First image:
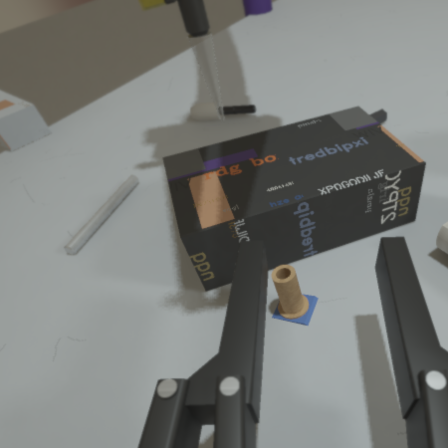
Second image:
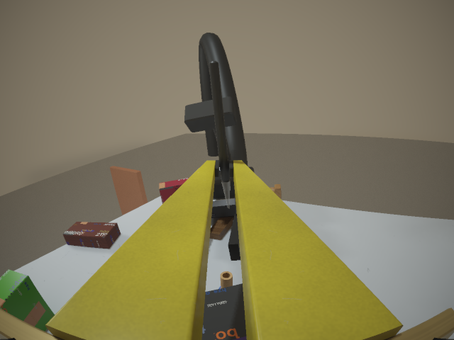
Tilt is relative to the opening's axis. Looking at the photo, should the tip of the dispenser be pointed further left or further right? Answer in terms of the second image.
It should be pointed further left.
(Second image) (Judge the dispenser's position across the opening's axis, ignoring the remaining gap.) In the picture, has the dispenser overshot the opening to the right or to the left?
It has overshot to the right.
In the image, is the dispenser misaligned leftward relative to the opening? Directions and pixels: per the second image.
No
